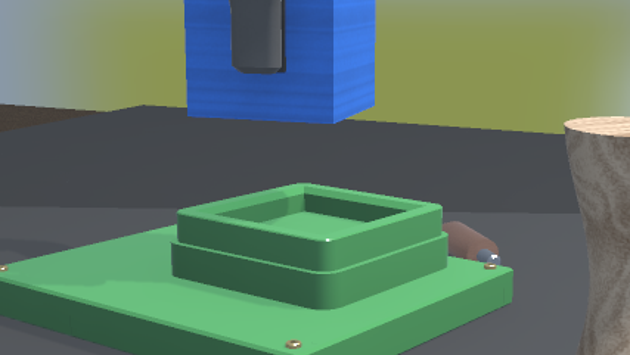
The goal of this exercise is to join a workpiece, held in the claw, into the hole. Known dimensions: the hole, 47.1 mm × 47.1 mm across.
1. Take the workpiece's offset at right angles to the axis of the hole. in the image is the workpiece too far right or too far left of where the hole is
too far left
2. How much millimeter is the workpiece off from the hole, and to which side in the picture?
8.1 mm to the left
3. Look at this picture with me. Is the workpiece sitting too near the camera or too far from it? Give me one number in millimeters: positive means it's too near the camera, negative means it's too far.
-5.5 mm
